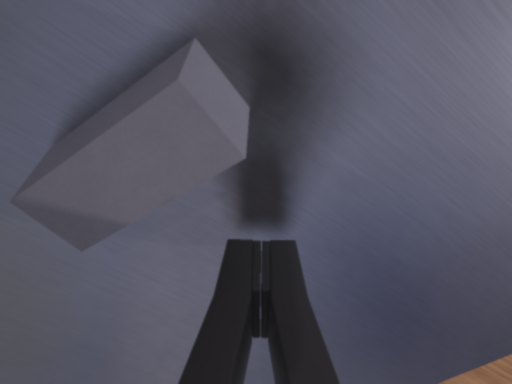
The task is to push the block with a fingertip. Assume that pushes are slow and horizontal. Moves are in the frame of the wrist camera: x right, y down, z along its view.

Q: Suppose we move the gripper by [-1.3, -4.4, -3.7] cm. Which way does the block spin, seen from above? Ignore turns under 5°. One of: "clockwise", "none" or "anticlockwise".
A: anticlockwise

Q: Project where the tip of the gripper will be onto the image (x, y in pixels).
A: [201, 82]

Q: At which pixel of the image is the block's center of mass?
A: [134, 152]

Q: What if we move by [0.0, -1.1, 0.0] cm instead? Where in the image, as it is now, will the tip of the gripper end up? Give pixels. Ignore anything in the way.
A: [261, 228]

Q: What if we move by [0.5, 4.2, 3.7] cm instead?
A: [271, 354]
